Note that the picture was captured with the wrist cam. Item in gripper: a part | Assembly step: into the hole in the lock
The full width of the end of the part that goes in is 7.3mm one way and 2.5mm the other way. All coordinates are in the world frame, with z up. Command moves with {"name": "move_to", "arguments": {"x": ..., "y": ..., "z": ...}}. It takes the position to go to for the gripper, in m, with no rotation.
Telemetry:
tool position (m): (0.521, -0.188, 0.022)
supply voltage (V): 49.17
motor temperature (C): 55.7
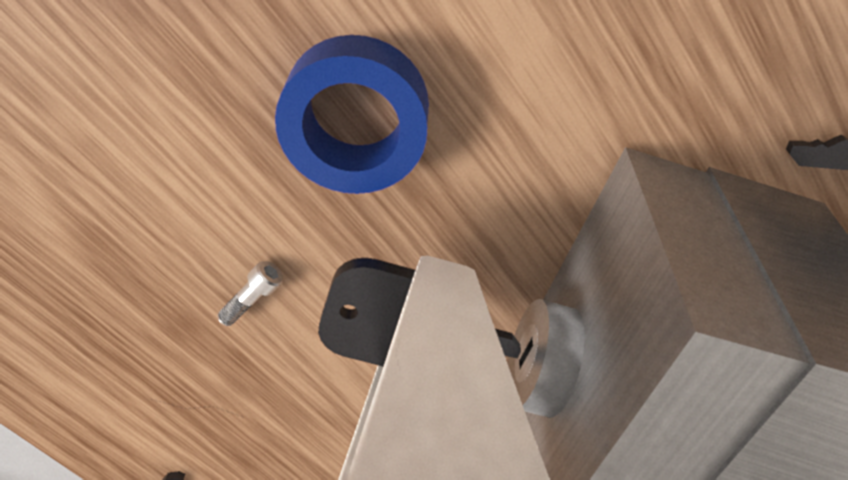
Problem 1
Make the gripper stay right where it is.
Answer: {"name": "move_to", "arguments": {"x": 0.521, "y": -0.188, "z": 0.022}}
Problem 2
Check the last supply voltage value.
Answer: 49.17 V
